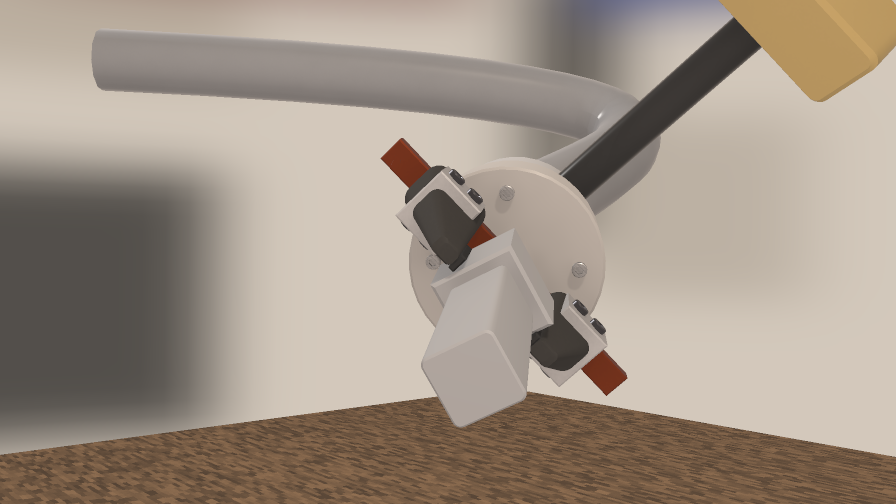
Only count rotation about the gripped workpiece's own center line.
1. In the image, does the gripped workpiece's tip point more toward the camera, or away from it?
toward
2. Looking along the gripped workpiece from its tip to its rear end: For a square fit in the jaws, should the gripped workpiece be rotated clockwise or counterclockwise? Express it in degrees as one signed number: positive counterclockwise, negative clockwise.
15.8
